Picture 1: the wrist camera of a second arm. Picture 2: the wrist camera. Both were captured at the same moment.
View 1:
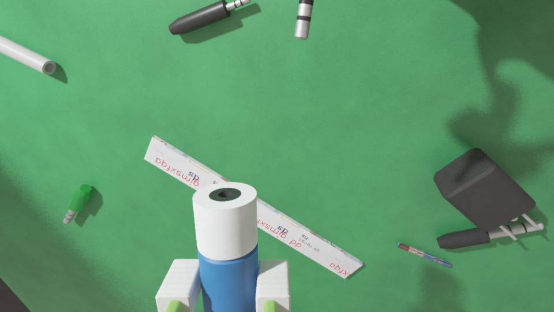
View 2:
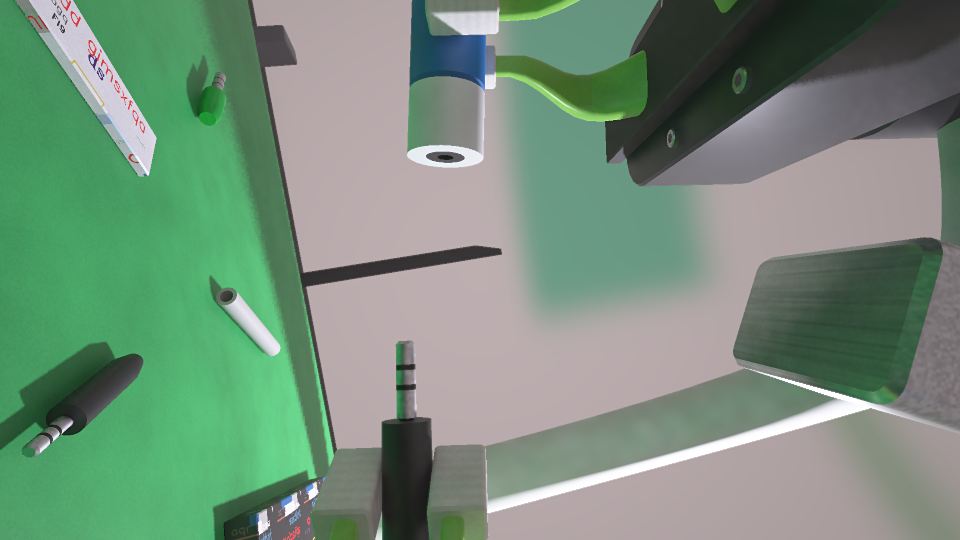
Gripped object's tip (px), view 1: x=300, y=39
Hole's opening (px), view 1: x=225, y=194
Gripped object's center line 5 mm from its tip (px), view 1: x=304, y=17
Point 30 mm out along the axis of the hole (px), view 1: x=218, y=83
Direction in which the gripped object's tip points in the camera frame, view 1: [-0.13, 0.93, 0.36]
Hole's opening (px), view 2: x=445, y=157
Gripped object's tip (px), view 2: x=405, y=341
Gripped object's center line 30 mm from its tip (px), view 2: x=408, y=517
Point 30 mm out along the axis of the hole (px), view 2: x=442, y=287
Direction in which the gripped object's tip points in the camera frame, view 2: [-0.05, -0.98, 0.18]
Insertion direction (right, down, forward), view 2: [0.02, -1.00, 0.05]
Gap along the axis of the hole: 40 mm
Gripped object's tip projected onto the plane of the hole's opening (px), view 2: x=411, y=125
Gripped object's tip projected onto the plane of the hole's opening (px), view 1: x=297, y=187
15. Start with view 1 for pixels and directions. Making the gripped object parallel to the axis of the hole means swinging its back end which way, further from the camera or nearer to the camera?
Further
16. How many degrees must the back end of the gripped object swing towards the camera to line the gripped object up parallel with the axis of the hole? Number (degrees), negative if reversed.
-4
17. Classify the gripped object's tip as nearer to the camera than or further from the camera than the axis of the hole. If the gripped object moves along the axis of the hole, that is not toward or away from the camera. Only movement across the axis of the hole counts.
Further
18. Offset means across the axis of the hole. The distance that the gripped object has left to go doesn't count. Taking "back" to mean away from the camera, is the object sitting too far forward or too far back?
too far back
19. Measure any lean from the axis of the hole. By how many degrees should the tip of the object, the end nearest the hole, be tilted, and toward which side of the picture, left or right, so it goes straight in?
7° to the right
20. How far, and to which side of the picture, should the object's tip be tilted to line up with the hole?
7° to the right
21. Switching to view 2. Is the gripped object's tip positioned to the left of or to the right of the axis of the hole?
Left
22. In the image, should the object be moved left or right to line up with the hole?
Right
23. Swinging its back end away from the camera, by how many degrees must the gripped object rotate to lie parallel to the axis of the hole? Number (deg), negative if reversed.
8
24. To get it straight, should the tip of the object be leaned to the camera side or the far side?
Lean it 8° to the camera side.
